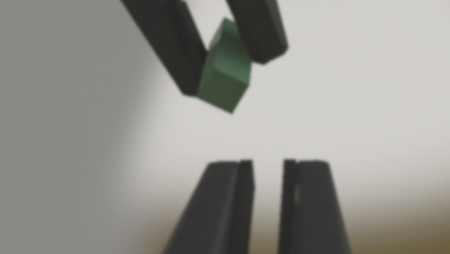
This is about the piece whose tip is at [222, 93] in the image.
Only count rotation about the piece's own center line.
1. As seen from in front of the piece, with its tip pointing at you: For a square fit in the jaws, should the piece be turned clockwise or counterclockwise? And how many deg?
Clockwise, 32°

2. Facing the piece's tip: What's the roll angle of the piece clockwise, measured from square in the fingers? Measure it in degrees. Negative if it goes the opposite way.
-32

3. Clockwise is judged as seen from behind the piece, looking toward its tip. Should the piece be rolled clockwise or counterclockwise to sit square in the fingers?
Counterclockwise

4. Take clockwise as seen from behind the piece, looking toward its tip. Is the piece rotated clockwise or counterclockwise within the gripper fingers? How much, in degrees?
Clockwise, 32°
